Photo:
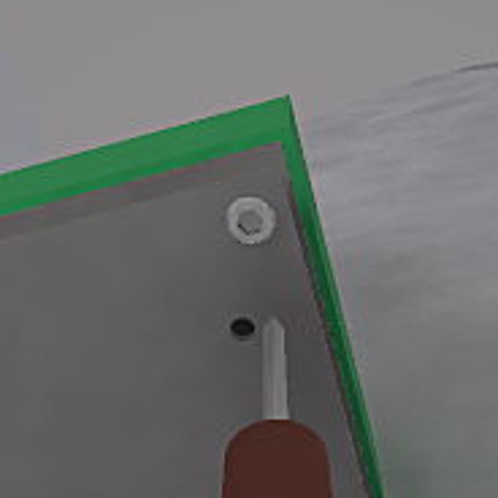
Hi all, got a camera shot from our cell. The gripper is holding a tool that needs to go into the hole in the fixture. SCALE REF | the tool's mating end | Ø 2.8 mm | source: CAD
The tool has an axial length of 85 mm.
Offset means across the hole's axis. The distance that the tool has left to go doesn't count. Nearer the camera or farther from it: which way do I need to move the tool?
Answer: Farther from it.
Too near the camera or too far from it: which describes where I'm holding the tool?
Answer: Too near the camera.
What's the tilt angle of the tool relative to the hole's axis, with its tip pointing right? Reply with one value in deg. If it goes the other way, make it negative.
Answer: -2
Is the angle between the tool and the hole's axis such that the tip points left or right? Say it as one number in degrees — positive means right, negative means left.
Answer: -2
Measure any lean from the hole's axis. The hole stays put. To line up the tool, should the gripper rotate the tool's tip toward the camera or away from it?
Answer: Rotate the tip 5° away from the camera.
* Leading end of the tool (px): x=273, y=317
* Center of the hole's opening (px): x=242, y=329
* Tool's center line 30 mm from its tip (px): x=276, y=448
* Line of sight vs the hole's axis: 24 degrees
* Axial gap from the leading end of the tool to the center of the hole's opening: 4 mm
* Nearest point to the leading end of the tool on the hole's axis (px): x=240, y=340
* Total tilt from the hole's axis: 5 degrees
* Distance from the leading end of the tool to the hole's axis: 6 mm
